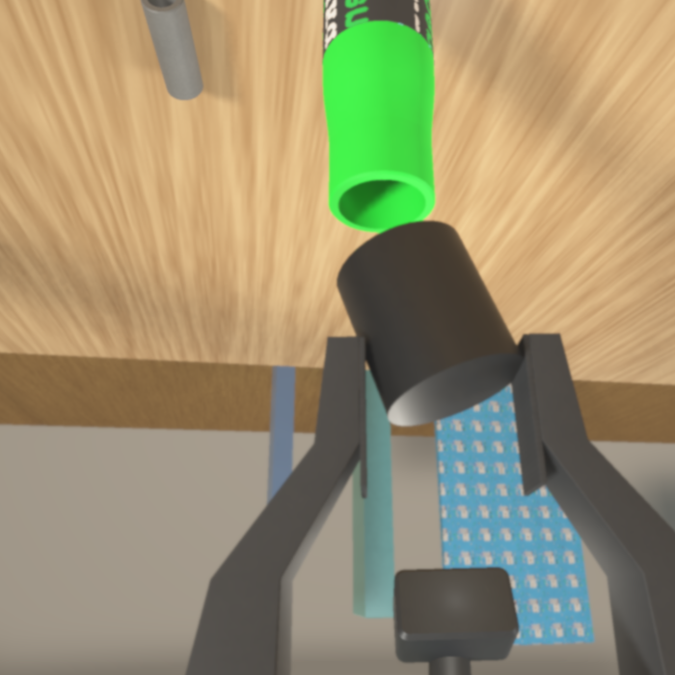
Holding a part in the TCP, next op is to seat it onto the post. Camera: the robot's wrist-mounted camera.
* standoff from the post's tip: 10.3 mm
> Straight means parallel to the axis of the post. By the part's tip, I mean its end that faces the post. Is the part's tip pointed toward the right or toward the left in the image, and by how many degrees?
Toward the left, 19°
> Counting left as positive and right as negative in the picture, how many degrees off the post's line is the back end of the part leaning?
-19°
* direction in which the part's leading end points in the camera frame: [-0.33, -0.84, 0.43]
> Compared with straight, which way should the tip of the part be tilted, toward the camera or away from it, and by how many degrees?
Toward the camera, 5°
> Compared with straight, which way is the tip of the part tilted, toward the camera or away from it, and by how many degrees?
Away from the camera, 5°
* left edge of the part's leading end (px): (336, 285)
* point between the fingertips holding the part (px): (440, 347)
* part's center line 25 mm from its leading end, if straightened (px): (402, 384)
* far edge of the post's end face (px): (383, 232)
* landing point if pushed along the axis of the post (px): (396, 219)
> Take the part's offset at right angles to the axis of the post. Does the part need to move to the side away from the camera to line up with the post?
No
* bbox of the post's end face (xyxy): [330, 174, 433, 232]
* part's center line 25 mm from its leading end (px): (447, 372)
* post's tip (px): (381, 205)
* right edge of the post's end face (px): (433, 203)
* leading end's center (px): (398, 264)
